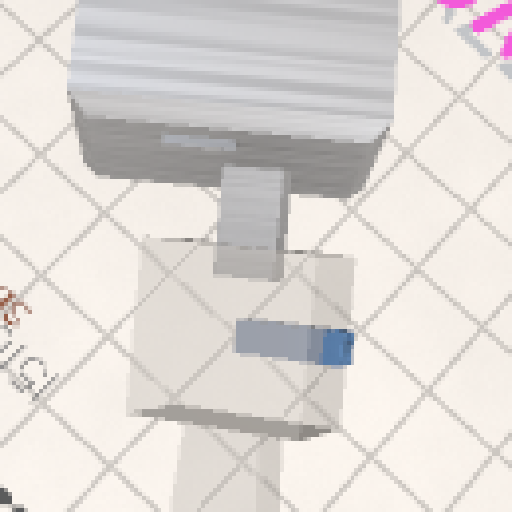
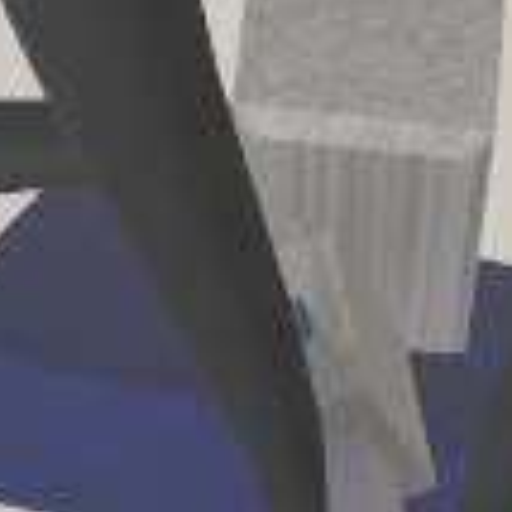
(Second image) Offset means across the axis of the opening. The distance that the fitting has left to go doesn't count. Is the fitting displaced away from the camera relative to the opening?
No
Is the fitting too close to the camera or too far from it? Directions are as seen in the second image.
Too close
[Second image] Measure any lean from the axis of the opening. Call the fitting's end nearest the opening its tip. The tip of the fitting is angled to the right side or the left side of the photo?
It is angled to the left side.
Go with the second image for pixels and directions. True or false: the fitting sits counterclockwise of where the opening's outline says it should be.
True.
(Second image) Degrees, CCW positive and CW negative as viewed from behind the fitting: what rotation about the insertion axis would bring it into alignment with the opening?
-25°
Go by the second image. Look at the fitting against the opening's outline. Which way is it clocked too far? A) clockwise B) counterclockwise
B
